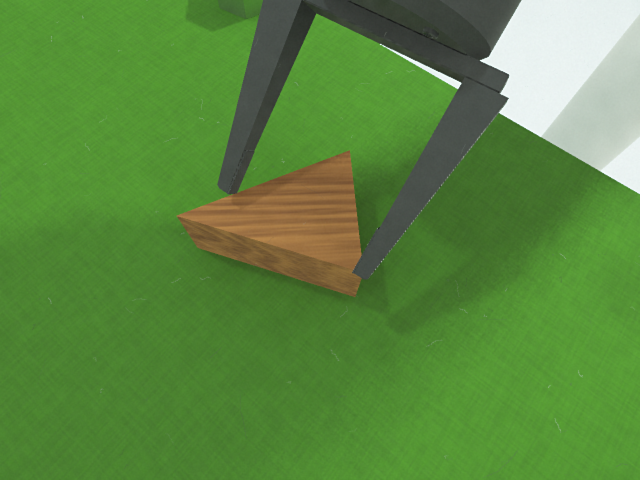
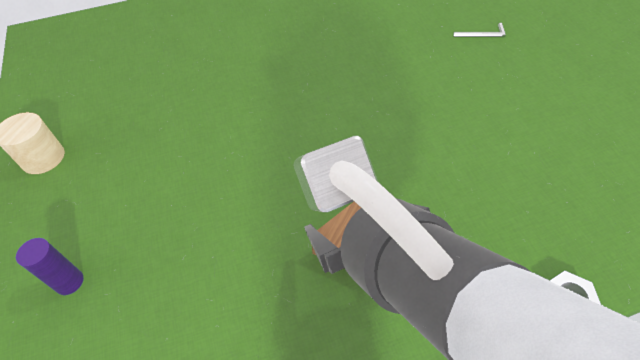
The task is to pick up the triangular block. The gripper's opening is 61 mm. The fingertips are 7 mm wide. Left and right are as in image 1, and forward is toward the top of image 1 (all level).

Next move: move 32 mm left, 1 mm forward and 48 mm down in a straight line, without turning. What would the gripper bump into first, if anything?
The triangular block
